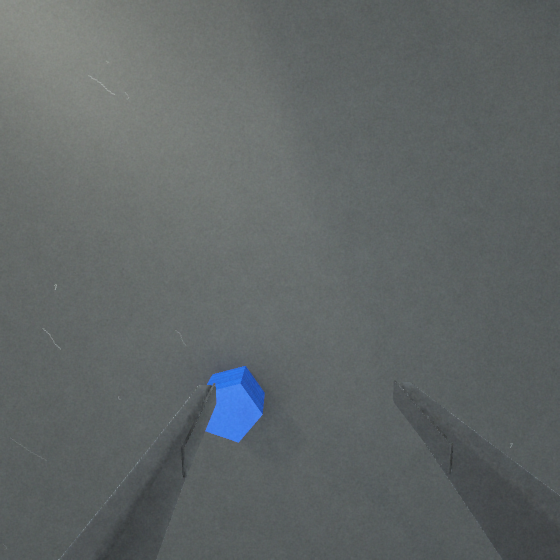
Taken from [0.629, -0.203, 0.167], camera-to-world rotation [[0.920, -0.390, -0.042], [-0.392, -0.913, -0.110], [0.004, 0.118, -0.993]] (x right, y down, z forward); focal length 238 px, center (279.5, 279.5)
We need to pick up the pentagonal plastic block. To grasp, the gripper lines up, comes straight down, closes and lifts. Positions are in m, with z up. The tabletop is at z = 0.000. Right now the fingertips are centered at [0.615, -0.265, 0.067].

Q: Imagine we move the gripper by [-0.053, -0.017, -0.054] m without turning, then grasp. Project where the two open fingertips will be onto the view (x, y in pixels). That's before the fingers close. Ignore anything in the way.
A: [177, 396] and [293, 394]

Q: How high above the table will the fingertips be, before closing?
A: 0.013 m

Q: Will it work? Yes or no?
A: Yes

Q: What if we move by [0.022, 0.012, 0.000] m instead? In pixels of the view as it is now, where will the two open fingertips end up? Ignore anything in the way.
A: [250, 350] and [430, 347]

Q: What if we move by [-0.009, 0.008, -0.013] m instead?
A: [200, 370] and [359, 368]
